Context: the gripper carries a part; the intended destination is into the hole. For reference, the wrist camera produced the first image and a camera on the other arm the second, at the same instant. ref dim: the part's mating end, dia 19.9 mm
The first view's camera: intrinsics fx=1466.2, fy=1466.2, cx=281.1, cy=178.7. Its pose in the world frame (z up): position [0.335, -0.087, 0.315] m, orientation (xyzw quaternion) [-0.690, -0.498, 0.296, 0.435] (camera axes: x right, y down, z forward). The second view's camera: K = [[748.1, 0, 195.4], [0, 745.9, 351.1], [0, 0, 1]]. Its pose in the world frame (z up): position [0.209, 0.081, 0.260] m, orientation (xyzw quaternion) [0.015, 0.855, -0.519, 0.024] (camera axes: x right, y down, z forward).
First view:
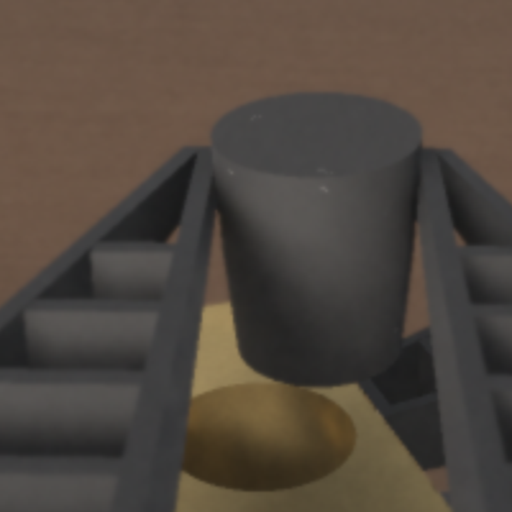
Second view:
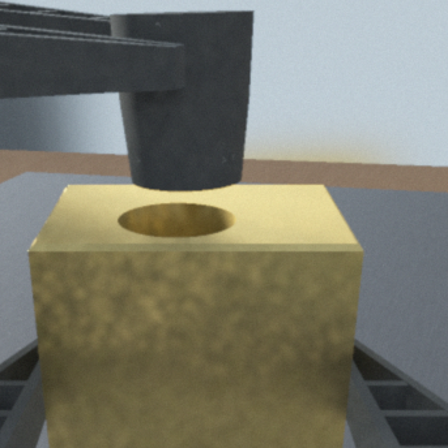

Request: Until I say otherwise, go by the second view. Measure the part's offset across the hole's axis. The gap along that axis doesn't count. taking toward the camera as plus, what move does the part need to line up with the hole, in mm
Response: -7.4 mm
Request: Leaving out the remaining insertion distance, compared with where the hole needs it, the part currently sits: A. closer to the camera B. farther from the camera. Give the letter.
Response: A
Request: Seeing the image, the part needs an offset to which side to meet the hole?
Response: The left
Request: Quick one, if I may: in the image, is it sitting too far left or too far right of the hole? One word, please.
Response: right
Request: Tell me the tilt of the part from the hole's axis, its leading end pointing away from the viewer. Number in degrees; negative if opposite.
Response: -2
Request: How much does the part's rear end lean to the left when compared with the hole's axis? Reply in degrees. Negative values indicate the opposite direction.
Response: 1
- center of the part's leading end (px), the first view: (319, 341)
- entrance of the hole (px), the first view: (259, 433)
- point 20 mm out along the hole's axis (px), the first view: (258, 265)
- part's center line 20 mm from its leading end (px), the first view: (317, 171)
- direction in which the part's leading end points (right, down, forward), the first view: [0.02, 0.90, 0.43]
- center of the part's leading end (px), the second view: (186, 179)
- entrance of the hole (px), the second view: (177, 219)
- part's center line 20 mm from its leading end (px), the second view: (182, 44)
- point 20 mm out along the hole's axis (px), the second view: (175, 99)
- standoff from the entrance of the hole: 8.8 mm
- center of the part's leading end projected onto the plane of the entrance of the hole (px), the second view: (187, 232)
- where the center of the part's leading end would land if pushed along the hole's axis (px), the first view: (318, 412)
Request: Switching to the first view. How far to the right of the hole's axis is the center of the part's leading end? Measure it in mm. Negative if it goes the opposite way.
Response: 6.4
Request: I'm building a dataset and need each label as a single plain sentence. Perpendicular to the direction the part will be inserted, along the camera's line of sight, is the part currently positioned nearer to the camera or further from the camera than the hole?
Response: It is positioned further from the camera.
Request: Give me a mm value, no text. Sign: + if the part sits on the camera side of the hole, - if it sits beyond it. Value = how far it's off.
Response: -4.2
